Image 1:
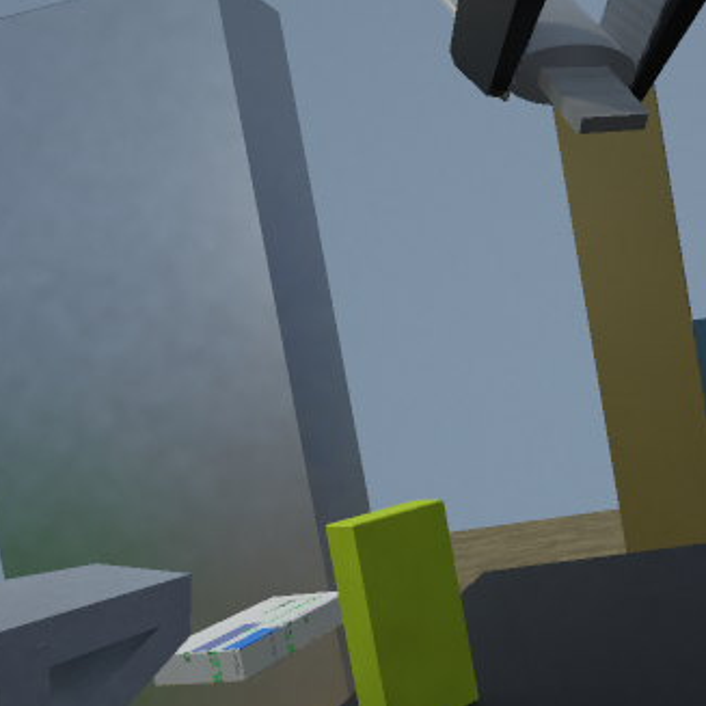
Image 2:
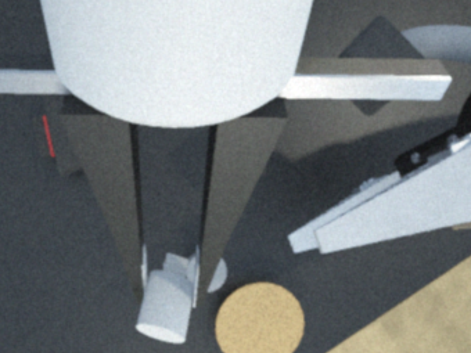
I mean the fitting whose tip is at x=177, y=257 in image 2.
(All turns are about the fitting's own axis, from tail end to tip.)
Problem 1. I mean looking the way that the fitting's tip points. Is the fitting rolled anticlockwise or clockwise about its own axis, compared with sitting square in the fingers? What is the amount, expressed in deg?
16° clockwise

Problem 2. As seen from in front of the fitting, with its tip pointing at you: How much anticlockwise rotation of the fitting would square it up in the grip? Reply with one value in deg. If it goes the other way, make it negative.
-16

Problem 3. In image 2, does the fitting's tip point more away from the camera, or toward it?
Away

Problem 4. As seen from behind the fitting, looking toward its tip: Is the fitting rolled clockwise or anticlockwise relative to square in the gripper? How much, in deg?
16° clockwise
